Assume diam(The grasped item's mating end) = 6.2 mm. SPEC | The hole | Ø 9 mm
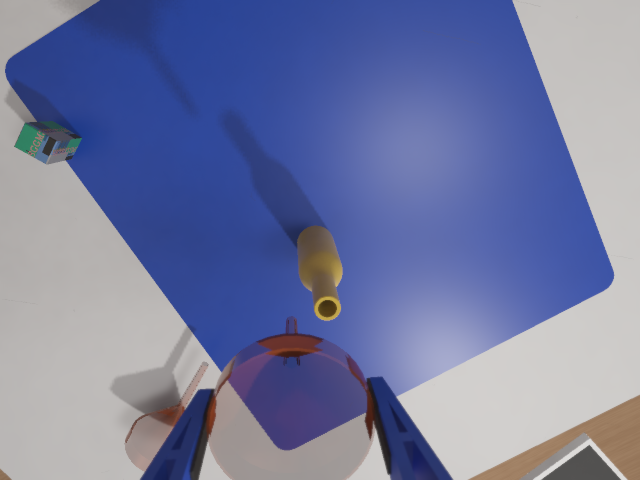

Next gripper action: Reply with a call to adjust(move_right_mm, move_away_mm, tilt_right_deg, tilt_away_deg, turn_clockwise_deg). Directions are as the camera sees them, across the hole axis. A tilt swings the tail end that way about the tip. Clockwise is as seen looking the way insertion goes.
adjust(17.1, -0.4, -1, 5, 0)
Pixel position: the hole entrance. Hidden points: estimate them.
[327, 308]
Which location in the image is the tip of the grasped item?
[291, 321]
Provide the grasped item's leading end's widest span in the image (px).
11
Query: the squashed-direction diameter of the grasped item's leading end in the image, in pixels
10
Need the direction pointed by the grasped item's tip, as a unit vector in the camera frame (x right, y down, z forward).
[-0.06, -0.20, 0.98]
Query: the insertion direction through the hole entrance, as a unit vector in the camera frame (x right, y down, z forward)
[-0.06, -0.28, 0.96]
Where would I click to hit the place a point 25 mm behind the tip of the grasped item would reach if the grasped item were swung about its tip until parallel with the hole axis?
[291, 349]
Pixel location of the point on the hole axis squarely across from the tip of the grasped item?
[329, 316]
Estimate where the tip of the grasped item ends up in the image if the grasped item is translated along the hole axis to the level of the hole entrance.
[291, 312]
